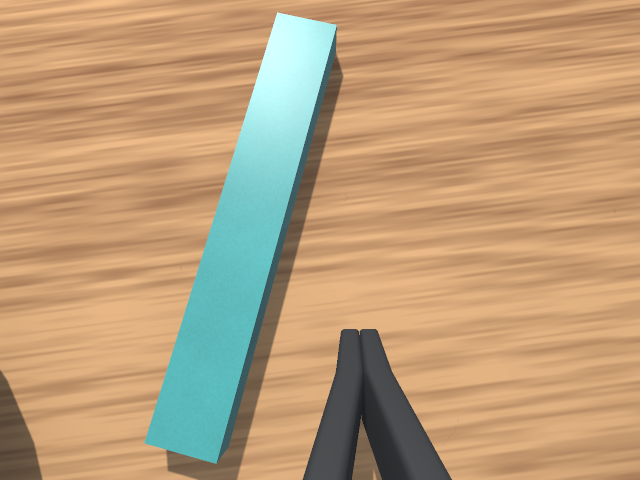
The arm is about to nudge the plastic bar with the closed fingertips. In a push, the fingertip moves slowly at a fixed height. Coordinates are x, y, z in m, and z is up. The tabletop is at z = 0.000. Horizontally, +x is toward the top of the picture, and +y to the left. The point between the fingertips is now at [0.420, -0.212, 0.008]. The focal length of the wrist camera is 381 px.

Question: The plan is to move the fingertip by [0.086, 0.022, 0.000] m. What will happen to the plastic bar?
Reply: It slides, and turns counterclockwise by about 10° (seen from above).

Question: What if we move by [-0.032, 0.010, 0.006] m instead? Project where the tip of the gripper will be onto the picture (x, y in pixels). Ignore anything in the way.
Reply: [327, 475]

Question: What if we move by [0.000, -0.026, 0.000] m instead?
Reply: [441, 355]

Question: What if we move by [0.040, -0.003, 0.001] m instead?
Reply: [366, 230]
